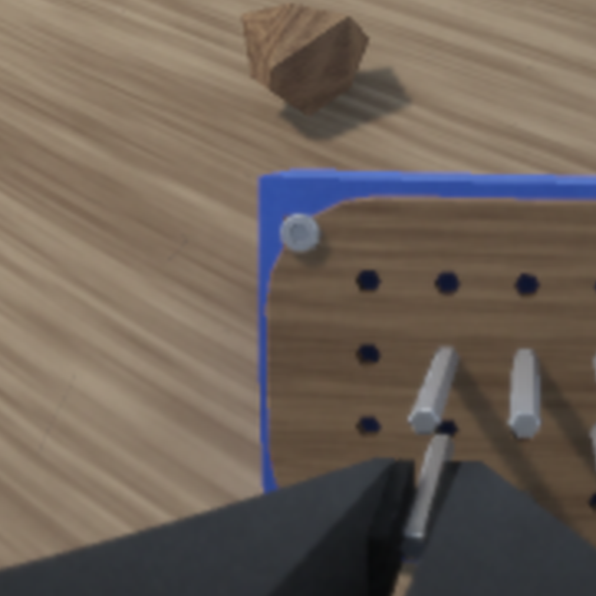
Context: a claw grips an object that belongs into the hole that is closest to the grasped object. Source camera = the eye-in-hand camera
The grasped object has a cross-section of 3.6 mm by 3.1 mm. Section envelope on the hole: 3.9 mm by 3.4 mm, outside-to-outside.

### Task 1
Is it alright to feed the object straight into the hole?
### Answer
Yes. It's lined up and straight, so guide it straight in.
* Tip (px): x=442, y=444
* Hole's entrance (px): x=446, y=430
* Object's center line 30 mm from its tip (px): x=421, y=522
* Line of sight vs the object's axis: 18°
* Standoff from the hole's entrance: 7 mm
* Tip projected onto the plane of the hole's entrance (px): x=446, y=430
